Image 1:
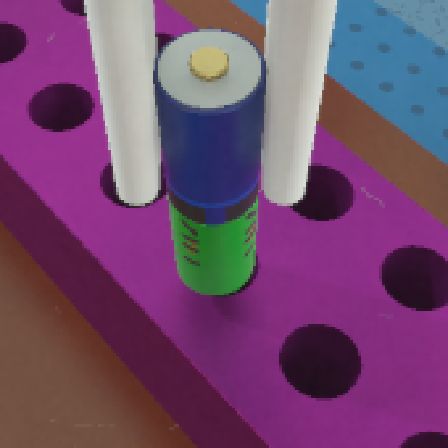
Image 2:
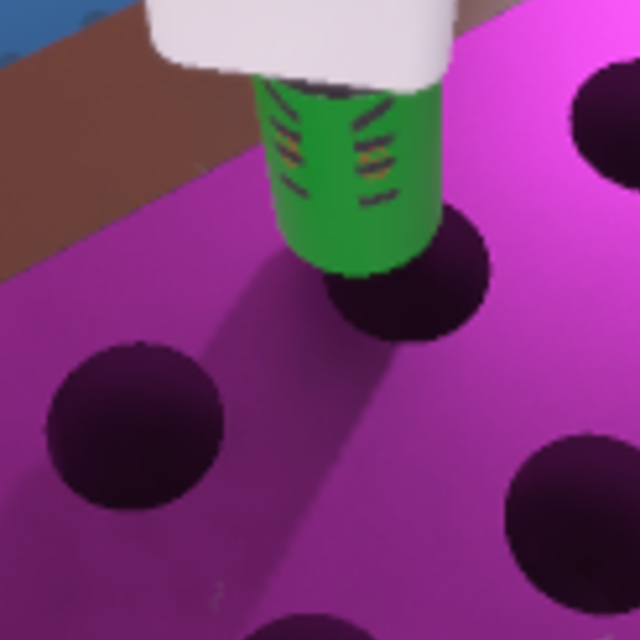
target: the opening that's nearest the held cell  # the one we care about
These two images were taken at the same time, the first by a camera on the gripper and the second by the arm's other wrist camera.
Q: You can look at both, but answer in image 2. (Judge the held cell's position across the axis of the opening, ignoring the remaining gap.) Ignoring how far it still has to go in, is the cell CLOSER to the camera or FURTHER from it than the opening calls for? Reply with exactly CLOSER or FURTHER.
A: FURTHER
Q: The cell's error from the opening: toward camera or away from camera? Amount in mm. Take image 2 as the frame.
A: Away from camera, 1.7 mm.
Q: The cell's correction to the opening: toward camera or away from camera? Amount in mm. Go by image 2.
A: Toward camera, 1.7 mm.
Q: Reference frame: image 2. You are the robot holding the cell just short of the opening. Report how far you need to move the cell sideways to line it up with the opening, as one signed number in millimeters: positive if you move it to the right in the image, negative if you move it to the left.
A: +4.4 mm
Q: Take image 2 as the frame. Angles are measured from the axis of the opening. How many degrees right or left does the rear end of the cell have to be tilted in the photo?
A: 4° right.
